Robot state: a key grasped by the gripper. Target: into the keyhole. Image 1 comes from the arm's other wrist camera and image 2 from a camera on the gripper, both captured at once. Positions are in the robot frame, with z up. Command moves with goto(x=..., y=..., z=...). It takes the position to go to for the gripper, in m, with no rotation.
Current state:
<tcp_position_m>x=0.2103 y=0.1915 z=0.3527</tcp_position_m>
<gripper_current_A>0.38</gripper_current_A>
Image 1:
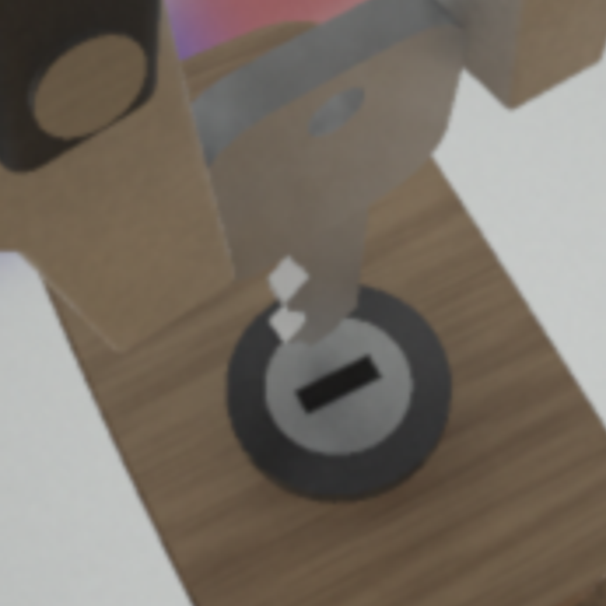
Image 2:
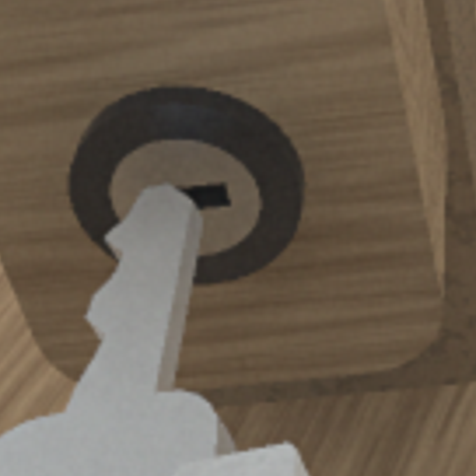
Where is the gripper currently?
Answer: x=0.2103 y=0.1915 z=0.3527
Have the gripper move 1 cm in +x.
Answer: goto(x=0.2203, y=0.1915, z=0.3527)
